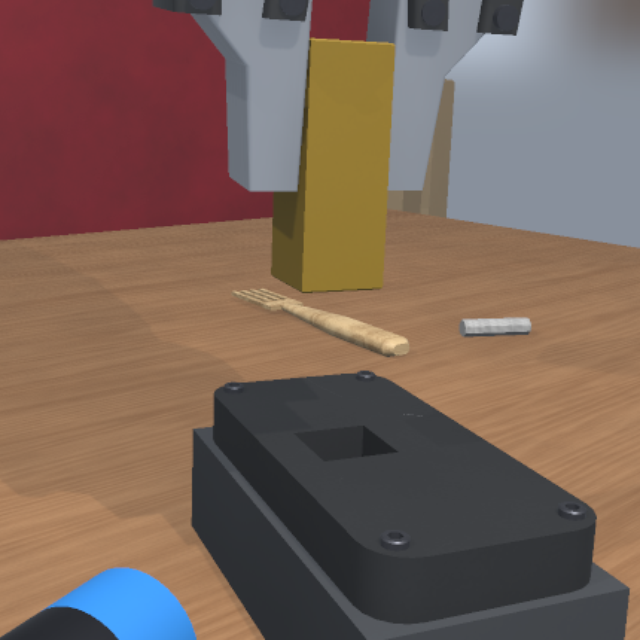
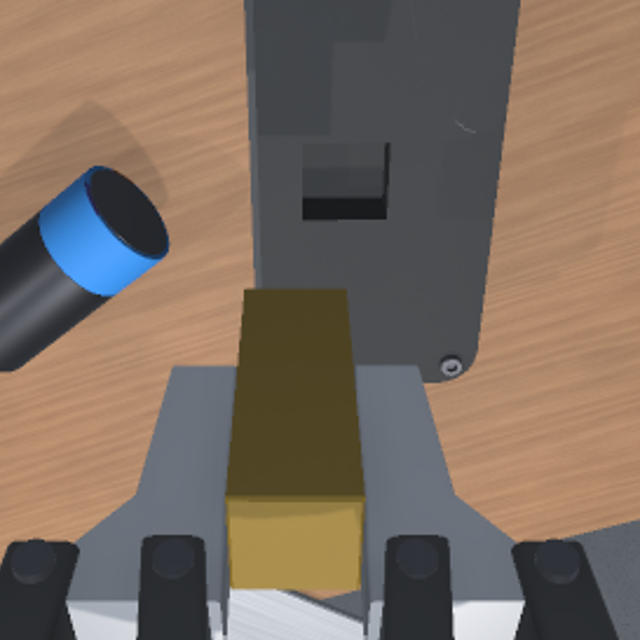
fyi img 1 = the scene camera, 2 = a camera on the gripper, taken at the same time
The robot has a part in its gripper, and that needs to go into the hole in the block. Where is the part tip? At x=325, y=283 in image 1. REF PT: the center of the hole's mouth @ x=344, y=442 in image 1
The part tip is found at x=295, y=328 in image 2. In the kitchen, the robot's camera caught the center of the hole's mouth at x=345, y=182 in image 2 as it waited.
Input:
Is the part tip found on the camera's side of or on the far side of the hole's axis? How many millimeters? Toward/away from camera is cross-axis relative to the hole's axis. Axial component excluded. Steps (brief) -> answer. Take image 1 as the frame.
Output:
Image 1: tip at x=325, y=283, hole at x=344, y=442
Image 2: tip at x=295, y=328, hole at x=345, y=182
Let g be the gap along the axis, d the offset away from image 1's camera, and s the offset to the right in image 1
s ≈ -5.1 mm
In image 1 it looks 29.2 mm out along the axis: 0.94 g + 0.35 d = 29.2
In image 2 it looks 22.5 mm out along the axis: 0.45 g - 0.76 d + 0.47 s = 22.5
Solving: g = 35.4 mm, d = -11.8 mm
So: 11.8 mm to the camera's side
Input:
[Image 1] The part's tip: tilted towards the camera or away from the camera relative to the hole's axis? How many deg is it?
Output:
0°
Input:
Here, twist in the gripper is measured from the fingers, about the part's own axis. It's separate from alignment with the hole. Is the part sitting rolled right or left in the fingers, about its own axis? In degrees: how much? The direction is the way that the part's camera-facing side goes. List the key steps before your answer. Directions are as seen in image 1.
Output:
Across its tip, its midline runs from x=285, y=284 to x=364, y=281
Square in the fingers, that would run from x=285, y=284 to x=364, y=281
So it's rolled about 0°
So: 0°
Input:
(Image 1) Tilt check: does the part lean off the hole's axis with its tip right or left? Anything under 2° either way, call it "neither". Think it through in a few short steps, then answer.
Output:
Tip at x=325, y=283
30 mm back along its center line: x=332, y=121
If it were straight, that would be at x=332, y=121
The difference has a component of 0.0 px left
At about 5.51 px/mm, that's 0.0 / 5.51 = 0.0 mm
Its tail end leans asin(0.0 / 30) = 0° that way
So: neither
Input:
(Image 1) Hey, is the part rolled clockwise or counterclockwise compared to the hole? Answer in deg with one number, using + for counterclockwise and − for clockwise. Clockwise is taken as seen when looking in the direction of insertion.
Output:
0
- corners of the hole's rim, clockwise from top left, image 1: x=293, y=433, x=363, y=425, x=398, y=452, x=324, y=461
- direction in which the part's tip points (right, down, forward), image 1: [-0.04, 0.98, 0.19]
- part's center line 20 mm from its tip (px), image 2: x=295, y=411
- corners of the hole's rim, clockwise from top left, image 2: x=302, y=143, x=390, y=142, x=386, y=219, x=302, y=220
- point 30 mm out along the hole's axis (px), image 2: x=354, y=264
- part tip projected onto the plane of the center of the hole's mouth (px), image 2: x=295, y=222
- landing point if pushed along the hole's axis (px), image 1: x=318, y=463
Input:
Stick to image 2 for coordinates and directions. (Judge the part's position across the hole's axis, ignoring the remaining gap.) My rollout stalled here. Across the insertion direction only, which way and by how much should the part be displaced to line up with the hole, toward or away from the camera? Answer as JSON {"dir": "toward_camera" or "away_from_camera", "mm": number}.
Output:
{"dir": "toward_camera", "mm": 8.1}
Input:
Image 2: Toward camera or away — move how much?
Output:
8.1 mm toward the camera.
